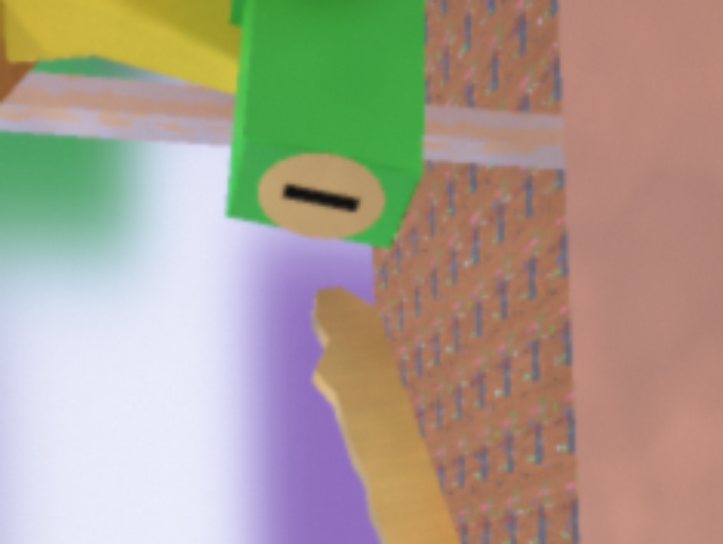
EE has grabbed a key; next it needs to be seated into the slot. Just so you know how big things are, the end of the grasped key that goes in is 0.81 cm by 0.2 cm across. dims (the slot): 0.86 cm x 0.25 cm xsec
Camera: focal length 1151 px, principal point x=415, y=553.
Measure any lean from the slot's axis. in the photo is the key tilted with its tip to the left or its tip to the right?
left
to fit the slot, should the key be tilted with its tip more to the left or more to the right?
right
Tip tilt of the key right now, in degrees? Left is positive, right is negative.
+18°
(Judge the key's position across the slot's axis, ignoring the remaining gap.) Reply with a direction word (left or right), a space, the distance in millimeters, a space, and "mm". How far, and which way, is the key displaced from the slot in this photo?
right 1.1 mm
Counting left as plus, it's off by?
-1.1 mm
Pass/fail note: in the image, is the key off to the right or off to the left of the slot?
Off to the right
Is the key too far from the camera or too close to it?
Too close to the camera, by 7.0 mm.
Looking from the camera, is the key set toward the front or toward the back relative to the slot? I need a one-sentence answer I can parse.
It is set toward the front.
